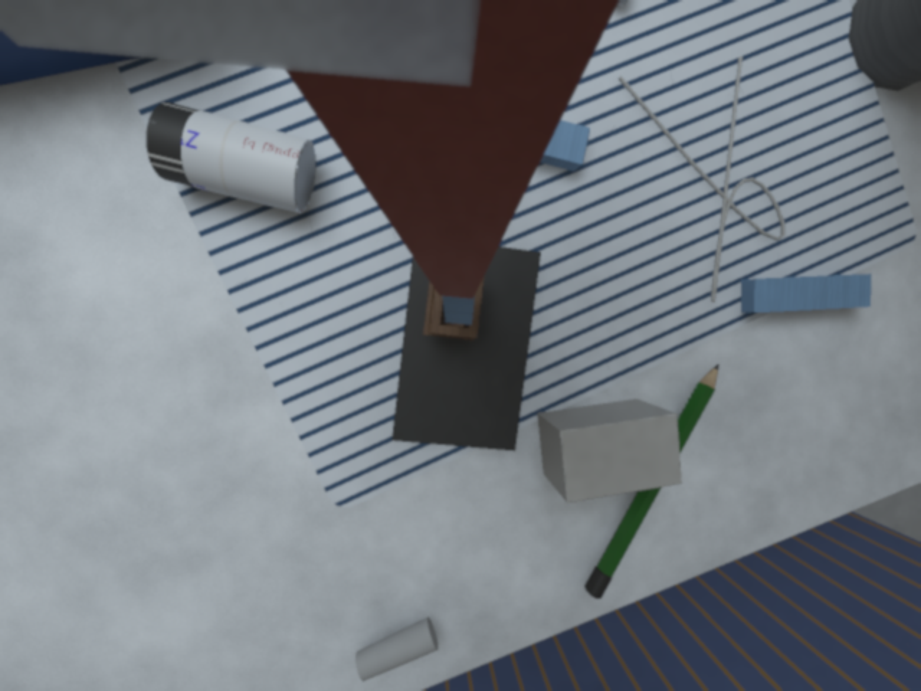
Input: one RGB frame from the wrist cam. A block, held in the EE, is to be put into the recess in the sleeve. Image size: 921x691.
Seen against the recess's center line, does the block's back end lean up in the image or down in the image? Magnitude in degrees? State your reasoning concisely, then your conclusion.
Tip at [461, 303]
10 mm back along its center line: [461, 295]
If it were straight, that would be at [463, 302]
The difference has a component of 7.0 px up in the image
At about 2.46 px/mm, that's 7.0 / 2.46 = 2.8 mm
Its back end leans asin(2.8 / 10) = 16° that way, so its tip points down in the image
Answer: 16 deg up
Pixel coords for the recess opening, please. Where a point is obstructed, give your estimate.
[457, 304]
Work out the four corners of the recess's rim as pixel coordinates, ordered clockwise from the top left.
[445, 279], [474, 283], [468, 328], [439, 325]
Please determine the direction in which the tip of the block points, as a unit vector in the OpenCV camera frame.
[0.00, 0.21, 0.98]
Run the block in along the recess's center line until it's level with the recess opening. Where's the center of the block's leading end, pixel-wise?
[456, 304]
